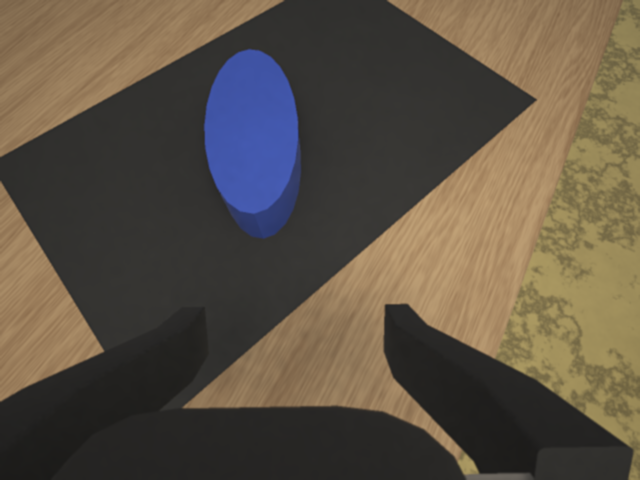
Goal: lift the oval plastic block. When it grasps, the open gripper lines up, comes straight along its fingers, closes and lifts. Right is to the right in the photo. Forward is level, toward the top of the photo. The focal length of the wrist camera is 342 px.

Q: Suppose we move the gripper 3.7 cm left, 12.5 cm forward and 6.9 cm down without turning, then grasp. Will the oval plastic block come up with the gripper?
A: Yes
